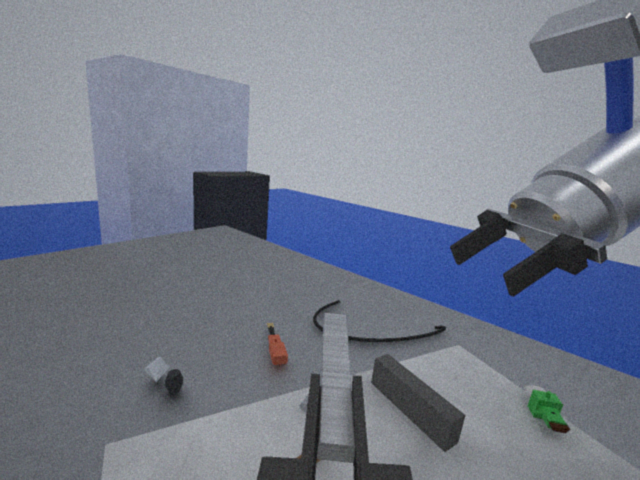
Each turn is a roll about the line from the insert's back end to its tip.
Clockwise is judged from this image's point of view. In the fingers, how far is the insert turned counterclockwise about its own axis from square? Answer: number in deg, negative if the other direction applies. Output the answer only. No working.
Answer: -5.5
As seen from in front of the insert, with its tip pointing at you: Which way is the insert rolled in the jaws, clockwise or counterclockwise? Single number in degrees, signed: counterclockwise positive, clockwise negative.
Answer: +5.5
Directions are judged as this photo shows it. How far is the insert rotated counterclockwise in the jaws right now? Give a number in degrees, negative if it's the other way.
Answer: -5.5
